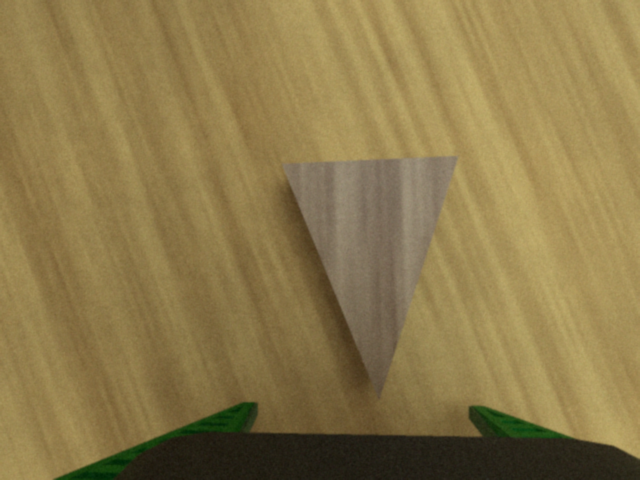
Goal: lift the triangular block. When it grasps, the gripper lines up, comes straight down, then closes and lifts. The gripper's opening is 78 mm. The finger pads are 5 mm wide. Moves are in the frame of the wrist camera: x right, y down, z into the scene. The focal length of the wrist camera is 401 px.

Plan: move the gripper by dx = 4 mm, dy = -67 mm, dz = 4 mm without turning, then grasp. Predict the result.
It's held firmly, and lifts cleanly.
